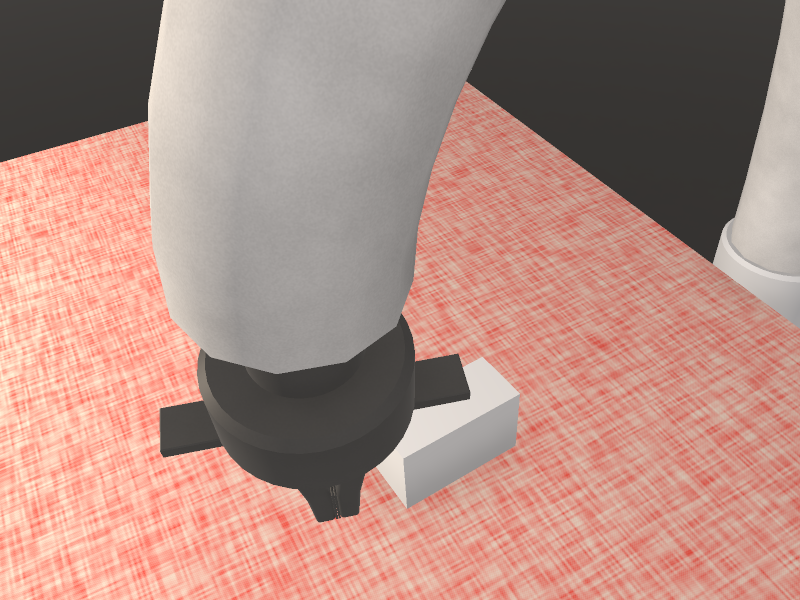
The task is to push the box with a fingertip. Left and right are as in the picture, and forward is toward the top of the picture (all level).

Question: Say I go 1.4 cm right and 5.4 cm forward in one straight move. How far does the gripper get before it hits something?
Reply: All the way
